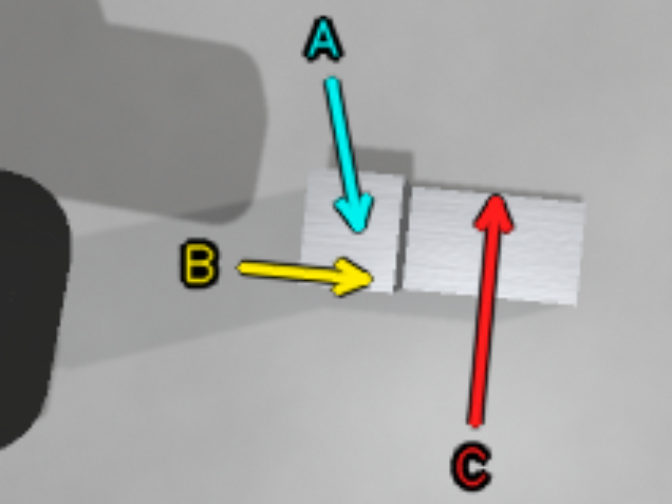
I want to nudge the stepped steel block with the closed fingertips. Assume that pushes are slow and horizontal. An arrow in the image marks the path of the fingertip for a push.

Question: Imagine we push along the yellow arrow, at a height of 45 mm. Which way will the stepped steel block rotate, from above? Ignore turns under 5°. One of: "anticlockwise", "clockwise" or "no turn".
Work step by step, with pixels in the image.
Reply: The push goes from [243, 267] to [364, 279].
In the image, it goes mostly right.
The center of mass is at [410, 237]. Projected to the push's height, it's at [405, 235].
The push's line passes below the center of mass.
Pushing right, below the center of mass, turns it counterclockwise.
Answer: anticlockwise
